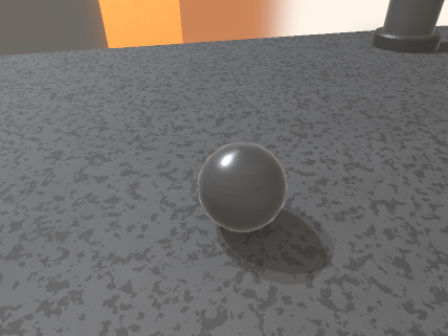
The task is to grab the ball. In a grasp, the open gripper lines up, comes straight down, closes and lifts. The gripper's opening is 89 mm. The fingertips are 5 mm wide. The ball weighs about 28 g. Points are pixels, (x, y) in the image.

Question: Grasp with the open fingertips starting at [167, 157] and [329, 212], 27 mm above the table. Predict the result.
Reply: It's held firmly, and lifts cleanly.
